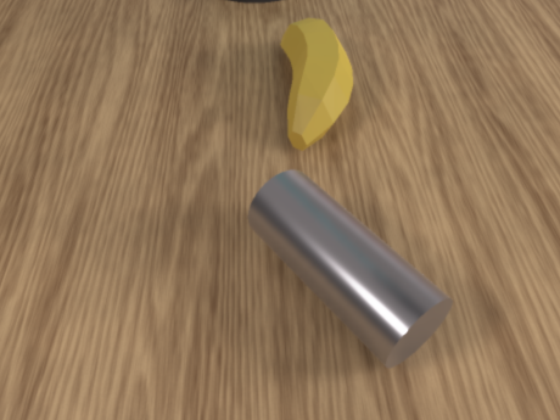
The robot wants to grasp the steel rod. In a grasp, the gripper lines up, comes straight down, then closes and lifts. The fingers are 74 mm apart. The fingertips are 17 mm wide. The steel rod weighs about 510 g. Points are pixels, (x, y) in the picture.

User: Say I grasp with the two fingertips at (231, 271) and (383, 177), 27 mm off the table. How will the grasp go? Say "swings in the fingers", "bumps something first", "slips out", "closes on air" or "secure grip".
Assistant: slips out
